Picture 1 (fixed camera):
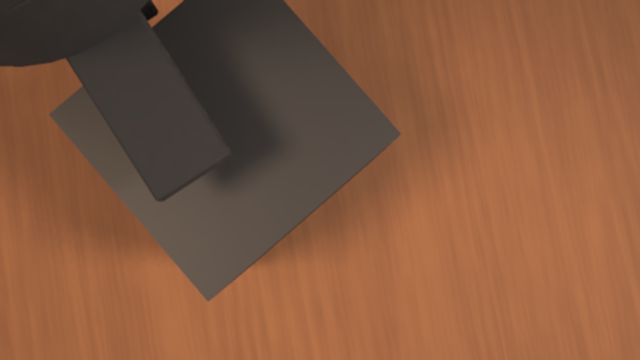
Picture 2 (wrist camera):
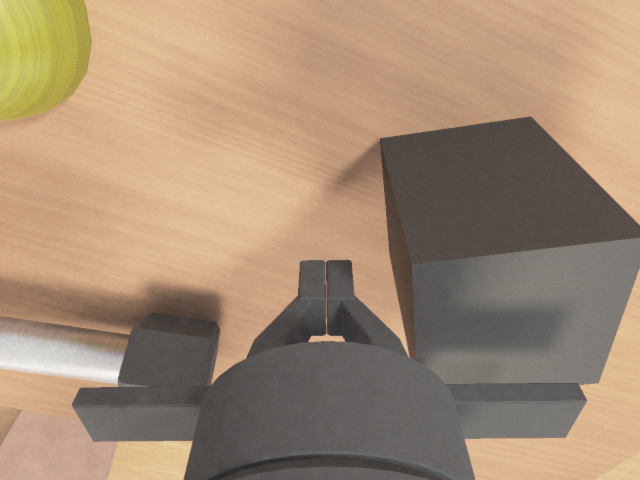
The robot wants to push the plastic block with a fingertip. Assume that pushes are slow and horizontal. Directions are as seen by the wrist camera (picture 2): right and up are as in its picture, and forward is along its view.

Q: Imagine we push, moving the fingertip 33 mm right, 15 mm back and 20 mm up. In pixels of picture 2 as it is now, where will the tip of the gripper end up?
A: (427, 222)

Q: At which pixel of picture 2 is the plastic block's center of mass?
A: (478, 248)

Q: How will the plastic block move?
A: It slides, and turns clockwise by about 25° (seen from above).

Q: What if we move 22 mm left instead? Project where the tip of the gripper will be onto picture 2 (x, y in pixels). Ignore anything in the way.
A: (264, 278)

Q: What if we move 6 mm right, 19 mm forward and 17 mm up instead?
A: (339, 231)

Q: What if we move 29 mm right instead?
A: (405, 278)

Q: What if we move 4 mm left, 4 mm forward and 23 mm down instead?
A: (314, 339)
